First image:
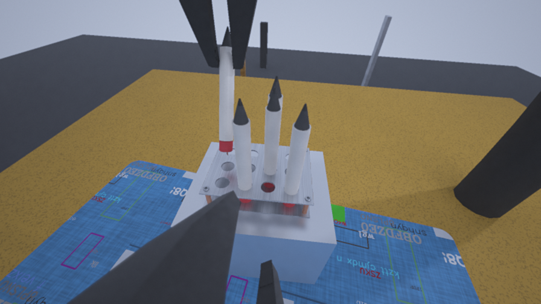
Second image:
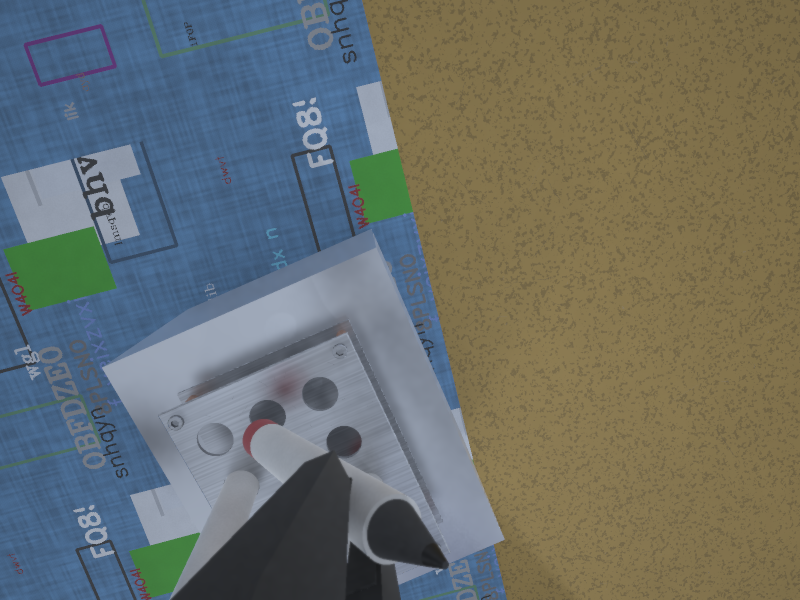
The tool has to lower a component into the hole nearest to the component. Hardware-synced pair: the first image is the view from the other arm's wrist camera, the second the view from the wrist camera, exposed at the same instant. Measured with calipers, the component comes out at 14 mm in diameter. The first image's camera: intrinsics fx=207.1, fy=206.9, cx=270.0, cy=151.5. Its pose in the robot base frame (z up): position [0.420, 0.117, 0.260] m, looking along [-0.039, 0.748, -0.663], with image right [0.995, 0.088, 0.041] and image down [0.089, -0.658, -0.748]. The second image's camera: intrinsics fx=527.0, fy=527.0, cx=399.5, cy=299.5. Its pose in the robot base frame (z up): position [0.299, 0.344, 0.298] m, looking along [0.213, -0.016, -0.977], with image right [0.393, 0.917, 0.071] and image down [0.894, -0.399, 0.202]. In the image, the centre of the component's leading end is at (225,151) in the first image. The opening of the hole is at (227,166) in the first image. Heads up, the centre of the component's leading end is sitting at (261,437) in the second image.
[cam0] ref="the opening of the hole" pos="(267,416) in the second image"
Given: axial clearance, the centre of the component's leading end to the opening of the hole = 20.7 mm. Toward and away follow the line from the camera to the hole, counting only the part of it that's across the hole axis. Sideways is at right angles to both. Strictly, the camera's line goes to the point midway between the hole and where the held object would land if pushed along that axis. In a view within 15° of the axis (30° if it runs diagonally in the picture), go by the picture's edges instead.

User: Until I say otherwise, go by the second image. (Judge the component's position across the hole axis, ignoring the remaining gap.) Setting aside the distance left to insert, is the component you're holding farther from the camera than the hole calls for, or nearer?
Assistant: Nearer

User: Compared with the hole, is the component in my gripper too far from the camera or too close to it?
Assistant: It's too close to the camera.

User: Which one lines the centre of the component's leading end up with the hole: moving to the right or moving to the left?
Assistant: left

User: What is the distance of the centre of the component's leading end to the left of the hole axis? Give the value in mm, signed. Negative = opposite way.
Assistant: -0.8

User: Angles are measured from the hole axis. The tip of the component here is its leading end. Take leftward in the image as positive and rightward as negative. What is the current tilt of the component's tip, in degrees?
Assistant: 18.7°

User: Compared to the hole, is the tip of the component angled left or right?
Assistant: Left.

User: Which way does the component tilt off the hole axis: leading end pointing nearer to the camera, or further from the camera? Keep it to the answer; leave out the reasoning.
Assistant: further

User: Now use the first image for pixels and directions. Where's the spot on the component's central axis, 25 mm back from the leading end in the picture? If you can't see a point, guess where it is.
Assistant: (226,126)

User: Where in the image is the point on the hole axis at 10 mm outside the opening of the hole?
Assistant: (227,159)

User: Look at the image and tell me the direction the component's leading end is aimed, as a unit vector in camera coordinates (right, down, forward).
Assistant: [-0.06, 0.98, 0.21]

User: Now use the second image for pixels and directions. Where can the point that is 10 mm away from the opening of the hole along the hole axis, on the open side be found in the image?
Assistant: (263,427)

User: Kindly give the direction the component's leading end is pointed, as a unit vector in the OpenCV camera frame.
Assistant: [-0.50, 0.04, 0.86]

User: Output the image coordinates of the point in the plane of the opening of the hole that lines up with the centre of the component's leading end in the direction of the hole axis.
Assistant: (270,414)

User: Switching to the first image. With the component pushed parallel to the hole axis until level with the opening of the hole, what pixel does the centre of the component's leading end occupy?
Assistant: (227,165)
